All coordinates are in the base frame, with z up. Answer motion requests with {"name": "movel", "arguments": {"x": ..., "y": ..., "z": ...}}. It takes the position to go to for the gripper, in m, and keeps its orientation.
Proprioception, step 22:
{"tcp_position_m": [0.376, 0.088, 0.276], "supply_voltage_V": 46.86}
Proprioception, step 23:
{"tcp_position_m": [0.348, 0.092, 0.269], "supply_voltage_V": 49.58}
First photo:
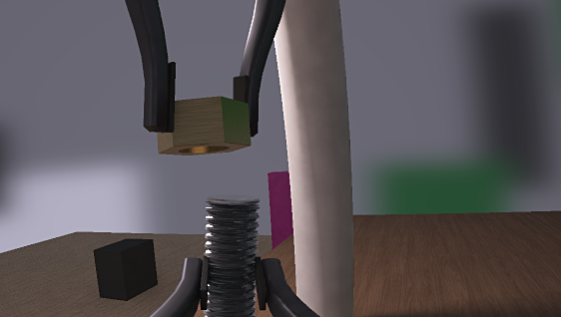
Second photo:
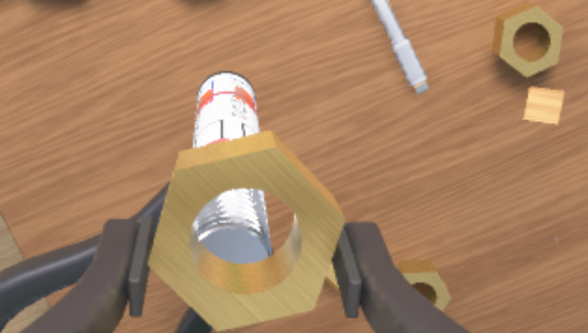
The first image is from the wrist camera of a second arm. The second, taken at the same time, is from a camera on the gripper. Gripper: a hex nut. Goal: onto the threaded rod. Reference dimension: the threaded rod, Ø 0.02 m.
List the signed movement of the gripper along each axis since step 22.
[-0.028, 0.004, -0.007]
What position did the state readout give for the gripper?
[0.348, 0.092, 0.269]
